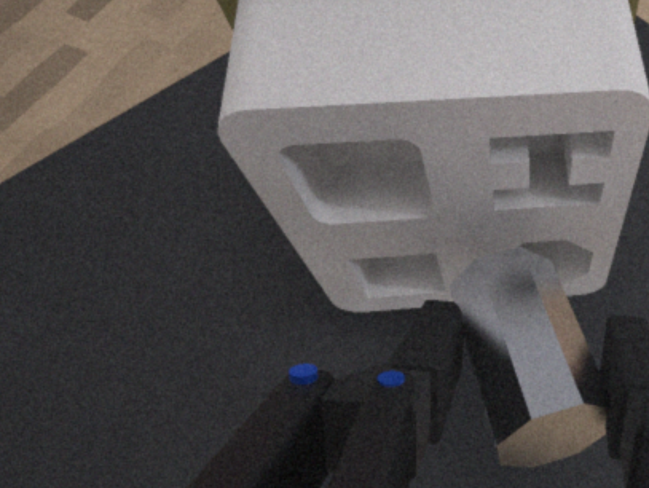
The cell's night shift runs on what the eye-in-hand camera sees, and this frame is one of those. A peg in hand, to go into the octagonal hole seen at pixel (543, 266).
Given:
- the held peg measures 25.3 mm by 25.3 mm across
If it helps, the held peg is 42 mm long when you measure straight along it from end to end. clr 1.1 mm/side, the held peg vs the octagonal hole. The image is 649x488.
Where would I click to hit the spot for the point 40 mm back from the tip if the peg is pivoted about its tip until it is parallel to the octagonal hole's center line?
(515, 446)

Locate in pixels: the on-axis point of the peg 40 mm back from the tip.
(553, 427)

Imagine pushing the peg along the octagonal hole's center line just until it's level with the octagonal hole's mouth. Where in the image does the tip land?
(498, 237)

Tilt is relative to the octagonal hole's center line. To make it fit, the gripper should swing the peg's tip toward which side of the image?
Right

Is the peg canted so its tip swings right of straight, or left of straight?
Left

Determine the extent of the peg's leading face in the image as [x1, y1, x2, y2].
[450, 248, 550, 318]

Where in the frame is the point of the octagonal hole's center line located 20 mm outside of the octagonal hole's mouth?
(551, 330)

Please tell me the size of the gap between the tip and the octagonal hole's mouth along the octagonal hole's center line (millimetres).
13.9 mm

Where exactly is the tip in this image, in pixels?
(502, 285)

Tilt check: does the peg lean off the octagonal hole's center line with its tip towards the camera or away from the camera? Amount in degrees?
Away, 11°

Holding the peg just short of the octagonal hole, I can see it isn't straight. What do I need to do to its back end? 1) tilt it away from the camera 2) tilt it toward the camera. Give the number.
1

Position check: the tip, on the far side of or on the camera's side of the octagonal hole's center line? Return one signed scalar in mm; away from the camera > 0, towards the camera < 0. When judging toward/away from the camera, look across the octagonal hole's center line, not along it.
-17.9
